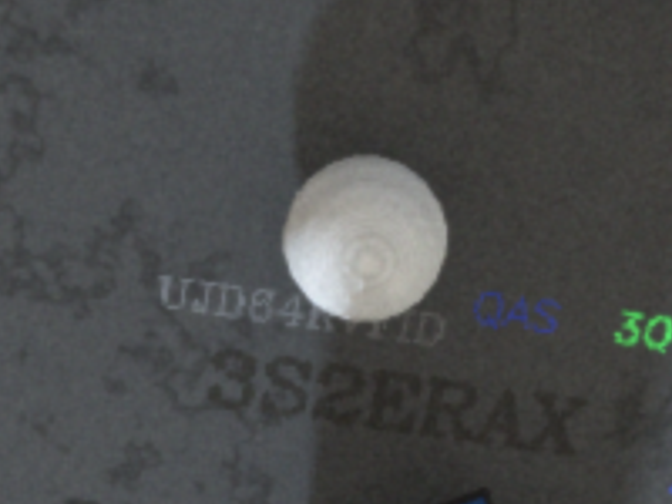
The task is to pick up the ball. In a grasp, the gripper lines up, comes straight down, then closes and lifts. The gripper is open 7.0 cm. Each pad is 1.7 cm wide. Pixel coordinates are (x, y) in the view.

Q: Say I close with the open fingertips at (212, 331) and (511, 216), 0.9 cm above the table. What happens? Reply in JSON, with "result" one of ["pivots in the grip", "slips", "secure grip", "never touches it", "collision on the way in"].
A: {"result": "secure grip"}
